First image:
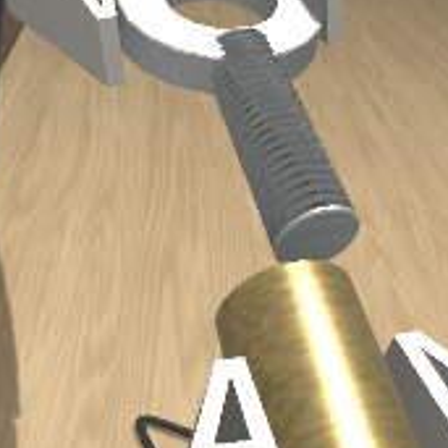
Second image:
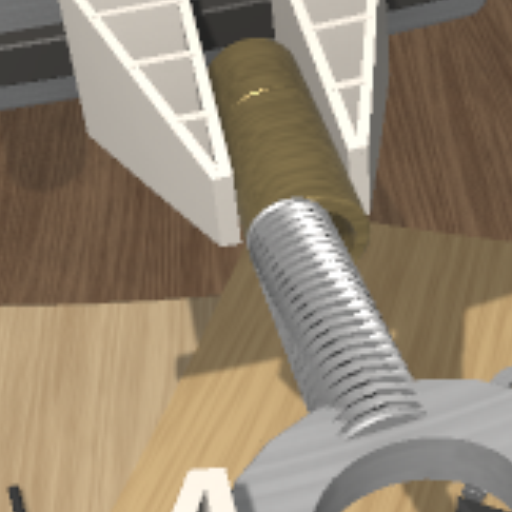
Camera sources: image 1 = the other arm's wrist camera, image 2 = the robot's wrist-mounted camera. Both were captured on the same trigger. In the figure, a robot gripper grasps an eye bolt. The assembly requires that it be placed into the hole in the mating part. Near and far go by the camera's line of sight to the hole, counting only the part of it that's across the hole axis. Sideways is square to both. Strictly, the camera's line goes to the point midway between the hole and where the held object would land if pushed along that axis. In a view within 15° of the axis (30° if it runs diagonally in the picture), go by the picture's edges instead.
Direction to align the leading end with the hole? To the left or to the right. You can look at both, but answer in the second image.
right
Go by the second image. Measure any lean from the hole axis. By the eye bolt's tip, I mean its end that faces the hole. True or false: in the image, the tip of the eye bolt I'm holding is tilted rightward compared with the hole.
False
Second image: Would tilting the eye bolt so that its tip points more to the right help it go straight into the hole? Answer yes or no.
yes
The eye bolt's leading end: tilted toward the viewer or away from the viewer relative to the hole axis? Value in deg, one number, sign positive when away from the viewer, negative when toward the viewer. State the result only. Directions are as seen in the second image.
4
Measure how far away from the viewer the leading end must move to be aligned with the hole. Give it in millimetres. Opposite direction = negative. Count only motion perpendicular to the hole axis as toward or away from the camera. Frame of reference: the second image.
6.8
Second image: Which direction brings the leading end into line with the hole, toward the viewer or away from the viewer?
away
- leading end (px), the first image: [318, 240]
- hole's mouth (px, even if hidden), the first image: [284, 305]
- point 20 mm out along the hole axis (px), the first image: [244, 186]
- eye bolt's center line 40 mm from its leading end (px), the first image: [226, 31]
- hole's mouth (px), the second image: [311, 246]
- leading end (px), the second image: [287, 231]
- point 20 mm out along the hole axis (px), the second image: [353, 366]
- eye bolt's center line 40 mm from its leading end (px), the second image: [405, 498]
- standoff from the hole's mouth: 3.3 mm
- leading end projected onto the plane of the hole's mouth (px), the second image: [281, 213]
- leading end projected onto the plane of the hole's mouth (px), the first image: [327, 262]
